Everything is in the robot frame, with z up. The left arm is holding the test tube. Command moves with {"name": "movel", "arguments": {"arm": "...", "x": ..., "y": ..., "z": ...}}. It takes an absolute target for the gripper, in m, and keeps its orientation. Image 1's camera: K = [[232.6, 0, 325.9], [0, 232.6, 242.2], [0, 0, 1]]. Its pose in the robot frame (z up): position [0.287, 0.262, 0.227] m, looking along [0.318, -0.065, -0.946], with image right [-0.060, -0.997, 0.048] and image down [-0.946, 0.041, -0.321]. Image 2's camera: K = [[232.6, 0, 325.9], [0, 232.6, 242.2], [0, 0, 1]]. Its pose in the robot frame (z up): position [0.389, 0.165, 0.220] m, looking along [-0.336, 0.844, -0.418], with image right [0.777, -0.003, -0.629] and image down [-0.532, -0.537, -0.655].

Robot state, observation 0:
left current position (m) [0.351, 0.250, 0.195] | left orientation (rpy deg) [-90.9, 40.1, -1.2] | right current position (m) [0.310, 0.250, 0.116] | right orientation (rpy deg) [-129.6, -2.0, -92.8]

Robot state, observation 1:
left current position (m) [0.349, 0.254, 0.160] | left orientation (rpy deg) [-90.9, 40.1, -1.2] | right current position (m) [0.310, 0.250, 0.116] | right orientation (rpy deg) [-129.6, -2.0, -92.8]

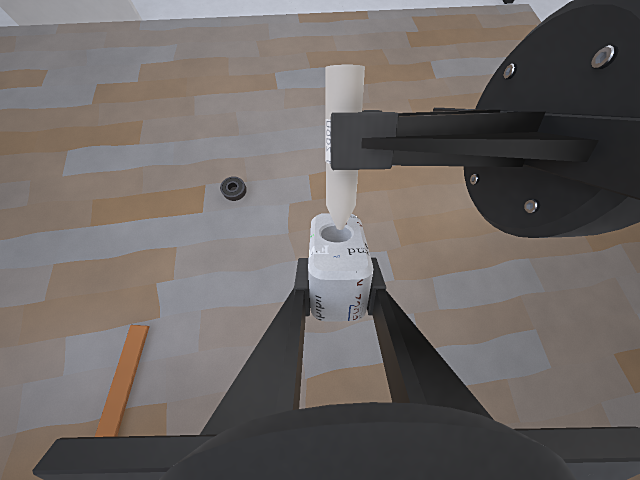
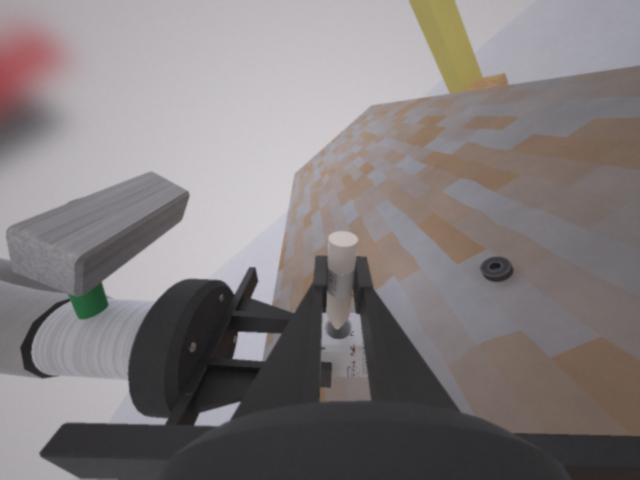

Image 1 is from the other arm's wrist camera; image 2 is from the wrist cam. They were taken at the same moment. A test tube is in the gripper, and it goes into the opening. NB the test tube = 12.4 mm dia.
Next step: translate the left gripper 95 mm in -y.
{"name": "movel", "arguments": {"arm": "left", "x": 0.349, "y": 0.159, "z": 0.160}}

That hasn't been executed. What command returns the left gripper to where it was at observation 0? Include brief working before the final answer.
Now at [0.349, 0.254, 0.160]
Move by [0.002, -0.004, 0.035]
x: 0.349 + 0.002 = 0.351
y: 0.254 - 0.004 = 0.250
z: 0.160 + 0.035 = 0.195
Final answer: {"name": "movel", "arguments": {"arm": "left", "x": 0.351, "y": 0.250, "z": 0.195}}

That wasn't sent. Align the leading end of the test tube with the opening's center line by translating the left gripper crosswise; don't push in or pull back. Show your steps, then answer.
Now at [0.349, 0.254, 0.160]
Move by [0.001, 0.002, 0.000]
x: 0.349 + 0.001 = 0.350
y: 0.254 + 0.002 = 0.256
z: 0.160 + 0.000 = 0.160
Final answer: {"name": "movel", "arguments": {"arm": "left", "x": 0.350, "y": 0.256, "z": 0.160}}
